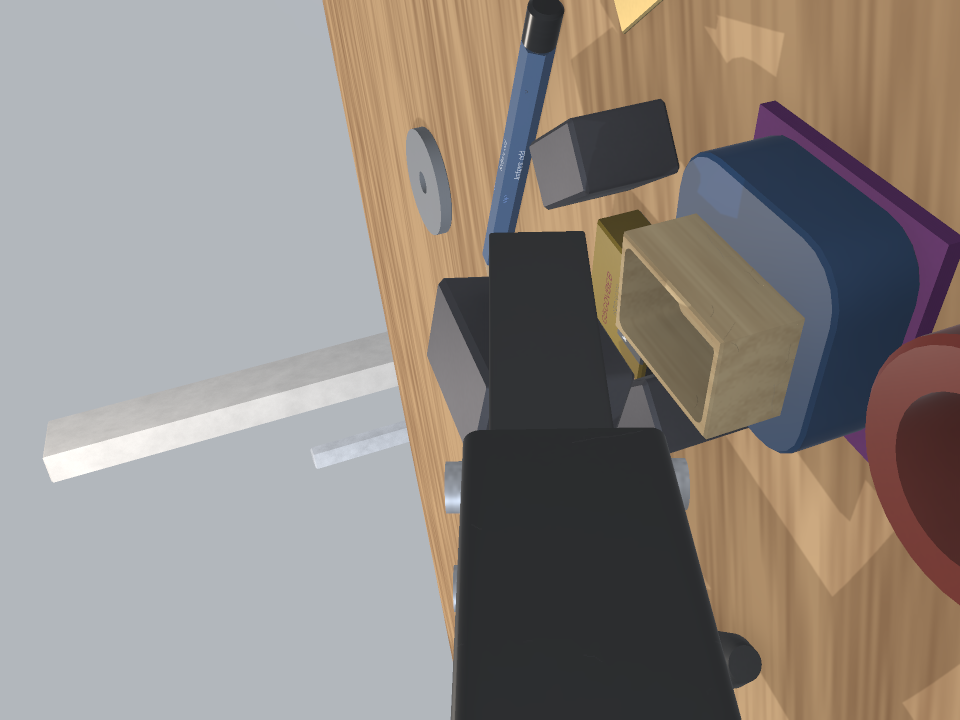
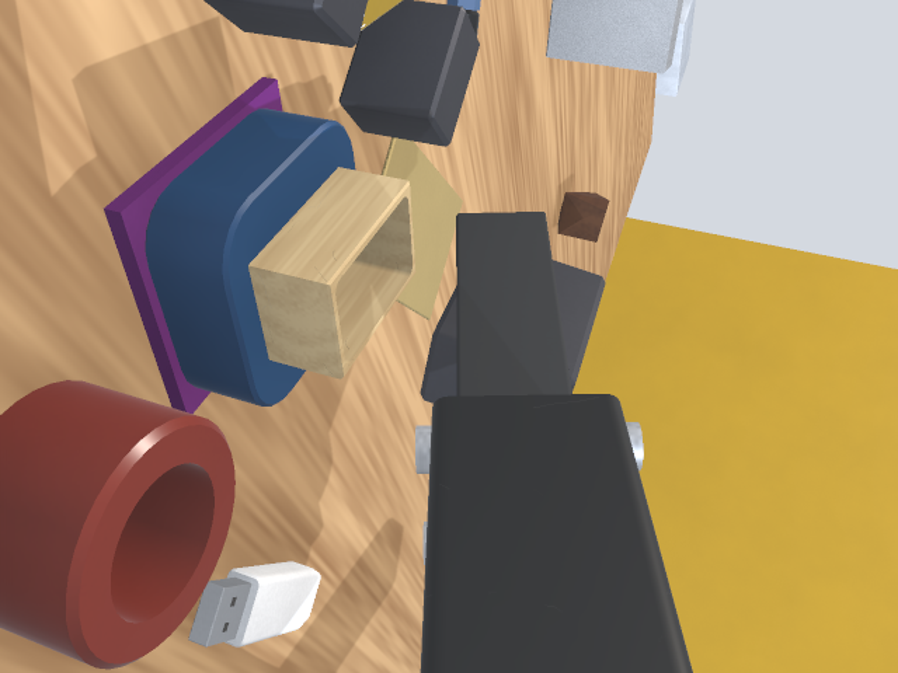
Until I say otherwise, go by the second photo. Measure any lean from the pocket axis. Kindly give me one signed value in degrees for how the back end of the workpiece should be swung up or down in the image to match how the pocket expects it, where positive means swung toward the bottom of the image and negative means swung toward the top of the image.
-5.7°
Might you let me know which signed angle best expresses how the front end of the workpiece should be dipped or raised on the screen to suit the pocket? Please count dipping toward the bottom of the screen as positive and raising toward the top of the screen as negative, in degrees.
+5.7°
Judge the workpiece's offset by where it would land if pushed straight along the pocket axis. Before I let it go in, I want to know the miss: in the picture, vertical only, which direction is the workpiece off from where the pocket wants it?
Down
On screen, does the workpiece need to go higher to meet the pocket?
Yes
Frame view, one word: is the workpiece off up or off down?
down
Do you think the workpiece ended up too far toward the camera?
Yes
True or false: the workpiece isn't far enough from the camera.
True
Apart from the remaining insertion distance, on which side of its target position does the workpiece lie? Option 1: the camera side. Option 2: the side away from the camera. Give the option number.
1
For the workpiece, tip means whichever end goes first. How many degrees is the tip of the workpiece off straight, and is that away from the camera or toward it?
10.7°, toward the camera
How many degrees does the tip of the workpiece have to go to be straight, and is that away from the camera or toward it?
10.7°, away from the camera
